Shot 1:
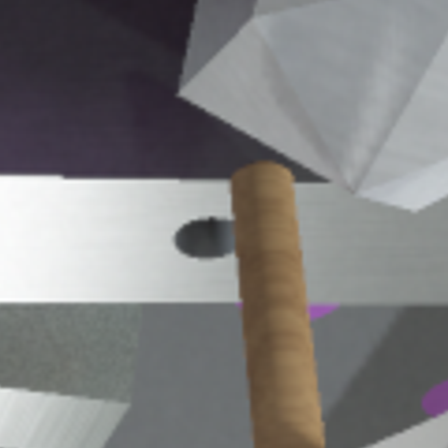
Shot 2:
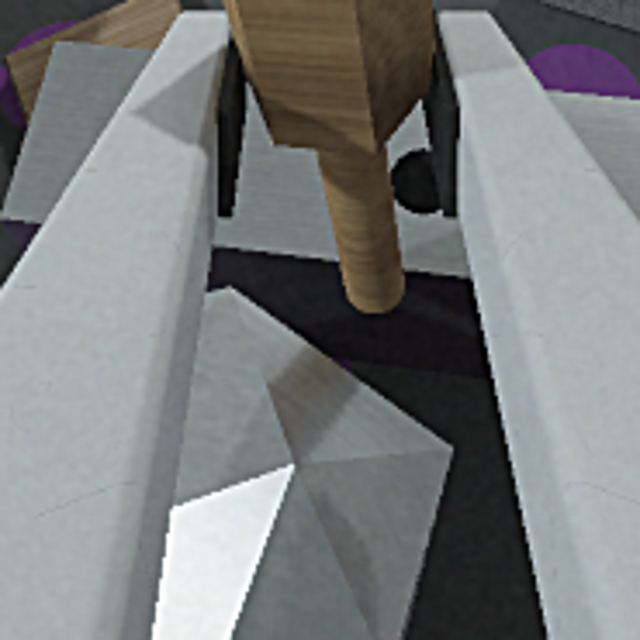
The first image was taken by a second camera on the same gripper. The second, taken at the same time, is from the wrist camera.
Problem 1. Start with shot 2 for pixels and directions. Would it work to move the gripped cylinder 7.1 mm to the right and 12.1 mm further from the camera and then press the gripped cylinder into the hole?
Not yet. Swing the gripped cylinder's tail end 2.1° nearer to the camera, pivoting on its leading end. Then make that move, and guide it straight in.
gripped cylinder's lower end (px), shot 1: (260, 175)
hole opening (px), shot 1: (209, 238)
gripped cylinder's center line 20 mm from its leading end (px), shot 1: (278, 341)
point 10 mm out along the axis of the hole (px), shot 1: (215, 313)
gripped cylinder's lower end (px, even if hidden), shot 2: (375, 286)
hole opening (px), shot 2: (423, 181)
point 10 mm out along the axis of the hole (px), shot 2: (420, 145)
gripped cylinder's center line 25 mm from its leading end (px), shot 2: (358, 190)
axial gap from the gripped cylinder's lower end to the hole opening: 1.3 mm
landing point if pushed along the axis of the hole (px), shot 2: (376, 290)
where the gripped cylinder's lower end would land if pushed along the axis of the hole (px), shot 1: (259, 165)
